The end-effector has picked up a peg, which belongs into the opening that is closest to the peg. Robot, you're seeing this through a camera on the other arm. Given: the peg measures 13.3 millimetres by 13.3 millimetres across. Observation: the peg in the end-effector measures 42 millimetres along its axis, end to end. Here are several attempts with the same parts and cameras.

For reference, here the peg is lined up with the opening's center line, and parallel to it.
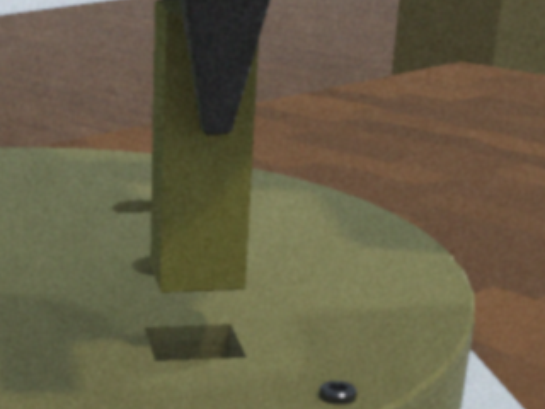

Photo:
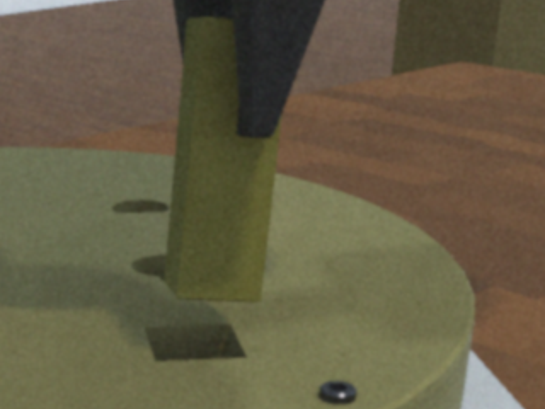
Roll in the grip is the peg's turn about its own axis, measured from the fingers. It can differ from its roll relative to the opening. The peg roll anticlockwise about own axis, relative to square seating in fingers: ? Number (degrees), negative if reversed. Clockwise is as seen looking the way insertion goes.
-10.5
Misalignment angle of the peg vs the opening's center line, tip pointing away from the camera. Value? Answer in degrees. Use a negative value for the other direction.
-9.8
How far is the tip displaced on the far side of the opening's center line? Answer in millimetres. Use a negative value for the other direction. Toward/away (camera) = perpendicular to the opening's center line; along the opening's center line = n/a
0.5
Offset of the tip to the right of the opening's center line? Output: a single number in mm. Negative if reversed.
2.4
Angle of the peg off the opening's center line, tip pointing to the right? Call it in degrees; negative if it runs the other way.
-3.4
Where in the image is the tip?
(210, 293)

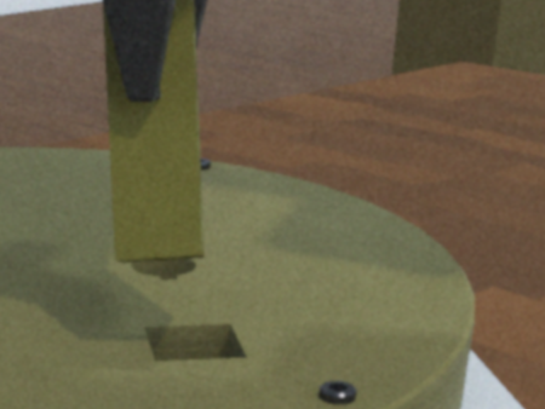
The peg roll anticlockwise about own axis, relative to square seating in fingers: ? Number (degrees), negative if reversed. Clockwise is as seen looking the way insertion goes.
9.8
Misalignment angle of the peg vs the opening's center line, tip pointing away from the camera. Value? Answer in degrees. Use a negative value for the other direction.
-19.4
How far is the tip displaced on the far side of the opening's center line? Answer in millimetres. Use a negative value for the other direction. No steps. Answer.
-1.2
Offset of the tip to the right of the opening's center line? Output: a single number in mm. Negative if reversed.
-5.7
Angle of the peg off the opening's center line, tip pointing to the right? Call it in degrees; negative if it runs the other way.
4.0
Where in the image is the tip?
(160, 260)

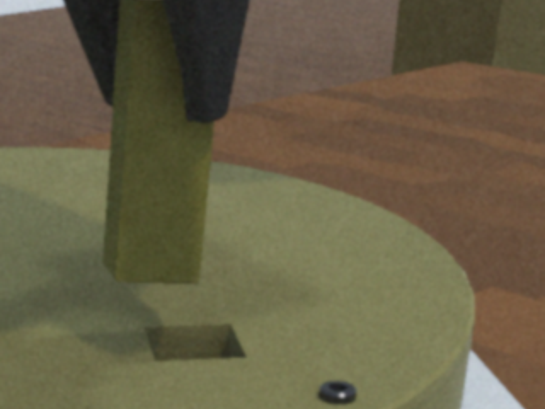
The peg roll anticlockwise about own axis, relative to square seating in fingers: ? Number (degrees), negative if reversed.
-25.4
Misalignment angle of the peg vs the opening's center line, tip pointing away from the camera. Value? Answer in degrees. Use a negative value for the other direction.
-7.5
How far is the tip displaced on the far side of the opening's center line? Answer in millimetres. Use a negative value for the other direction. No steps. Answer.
0.2
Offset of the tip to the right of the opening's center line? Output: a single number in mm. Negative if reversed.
-7.5
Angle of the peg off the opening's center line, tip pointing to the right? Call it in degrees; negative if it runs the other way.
-3.4
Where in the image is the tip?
(149, 274)

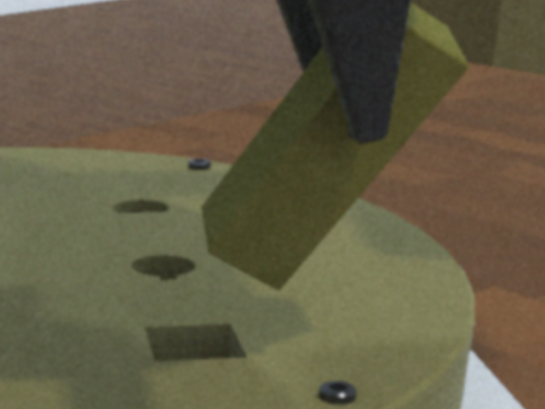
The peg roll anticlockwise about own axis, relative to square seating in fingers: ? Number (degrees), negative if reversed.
3.8
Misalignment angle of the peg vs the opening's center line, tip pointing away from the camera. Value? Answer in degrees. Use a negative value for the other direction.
9.2
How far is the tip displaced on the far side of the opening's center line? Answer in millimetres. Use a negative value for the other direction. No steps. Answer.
-4.1
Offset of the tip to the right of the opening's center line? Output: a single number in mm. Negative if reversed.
6.4
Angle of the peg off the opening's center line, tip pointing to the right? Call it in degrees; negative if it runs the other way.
-33.4
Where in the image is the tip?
(238, 249)

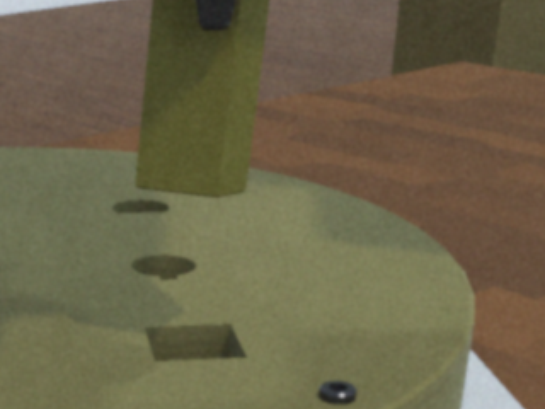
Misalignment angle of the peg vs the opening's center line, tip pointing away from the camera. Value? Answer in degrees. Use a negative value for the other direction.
-10.2
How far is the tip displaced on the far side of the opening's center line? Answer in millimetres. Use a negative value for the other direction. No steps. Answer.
-1.2
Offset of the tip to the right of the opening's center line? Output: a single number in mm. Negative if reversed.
-1.3
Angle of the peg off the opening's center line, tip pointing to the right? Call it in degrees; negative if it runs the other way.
-4.5
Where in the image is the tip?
(191, 190)

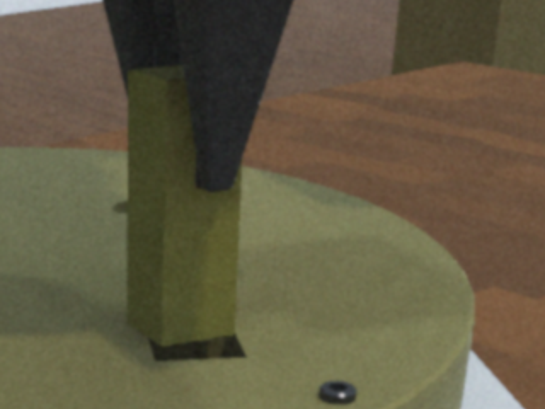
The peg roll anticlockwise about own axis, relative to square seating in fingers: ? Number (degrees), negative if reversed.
0.0
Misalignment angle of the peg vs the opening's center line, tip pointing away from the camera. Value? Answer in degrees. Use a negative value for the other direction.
-3.1
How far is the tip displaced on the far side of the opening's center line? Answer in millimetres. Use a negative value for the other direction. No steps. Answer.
3.7
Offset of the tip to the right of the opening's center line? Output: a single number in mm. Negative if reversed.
-2.4
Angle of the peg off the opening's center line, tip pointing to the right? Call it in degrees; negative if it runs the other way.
0.3
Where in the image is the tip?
(179, 330)
